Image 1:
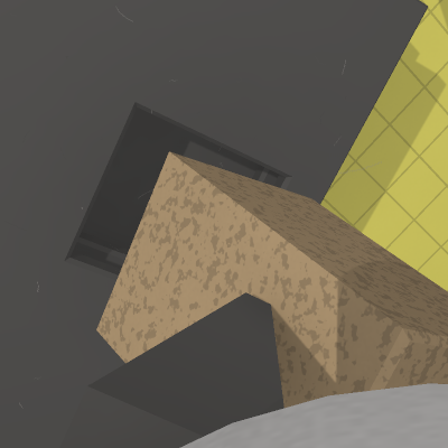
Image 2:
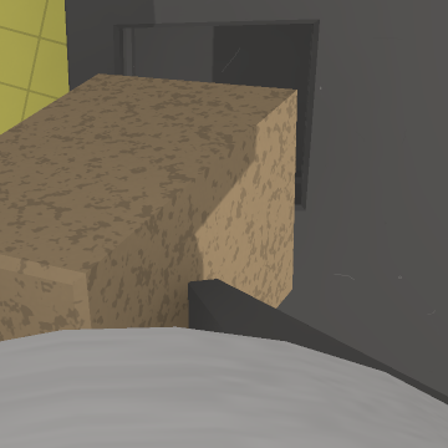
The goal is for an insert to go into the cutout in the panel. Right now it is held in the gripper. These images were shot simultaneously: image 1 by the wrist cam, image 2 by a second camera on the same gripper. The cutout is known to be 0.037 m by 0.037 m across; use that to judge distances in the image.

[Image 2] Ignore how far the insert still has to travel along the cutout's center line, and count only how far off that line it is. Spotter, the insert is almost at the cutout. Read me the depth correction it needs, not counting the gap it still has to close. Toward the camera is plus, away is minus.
+1.9 mm
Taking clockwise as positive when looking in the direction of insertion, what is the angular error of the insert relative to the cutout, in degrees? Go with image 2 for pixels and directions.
-1.7°
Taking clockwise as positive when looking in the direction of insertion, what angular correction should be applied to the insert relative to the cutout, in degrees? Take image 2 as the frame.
1.7°
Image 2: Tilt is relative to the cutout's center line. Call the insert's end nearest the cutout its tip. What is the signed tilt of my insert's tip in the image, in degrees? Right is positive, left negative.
19.3°
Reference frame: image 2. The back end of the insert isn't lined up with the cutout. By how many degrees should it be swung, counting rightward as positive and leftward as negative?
+19.3°
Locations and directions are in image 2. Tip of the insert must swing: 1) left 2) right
1
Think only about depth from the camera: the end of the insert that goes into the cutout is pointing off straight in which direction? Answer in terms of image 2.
Toward the camera
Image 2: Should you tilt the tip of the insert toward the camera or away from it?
away
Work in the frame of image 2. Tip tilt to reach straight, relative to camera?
8.5° away from the camera.
